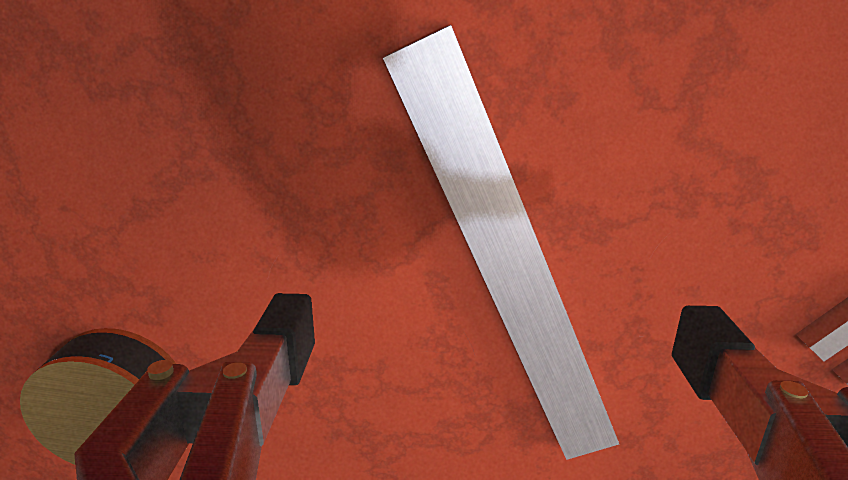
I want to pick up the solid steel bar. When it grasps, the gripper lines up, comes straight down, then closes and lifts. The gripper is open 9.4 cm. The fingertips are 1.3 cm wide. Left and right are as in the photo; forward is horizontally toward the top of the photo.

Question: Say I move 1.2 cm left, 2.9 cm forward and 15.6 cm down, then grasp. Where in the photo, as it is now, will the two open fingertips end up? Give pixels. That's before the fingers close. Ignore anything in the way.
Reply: (354, 106) and (540, 109)

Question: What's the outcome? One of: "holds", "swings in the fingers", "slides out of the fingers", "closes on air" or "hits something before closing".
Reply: swings in the fingers

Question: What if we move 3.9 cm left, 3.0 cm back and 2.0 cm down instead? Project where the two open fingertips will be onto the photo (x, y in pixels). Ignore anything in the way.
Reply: (216, 364) and (508, 374)

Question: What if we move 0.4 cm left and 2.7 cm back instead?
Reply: (305, 400) and (641, 412)
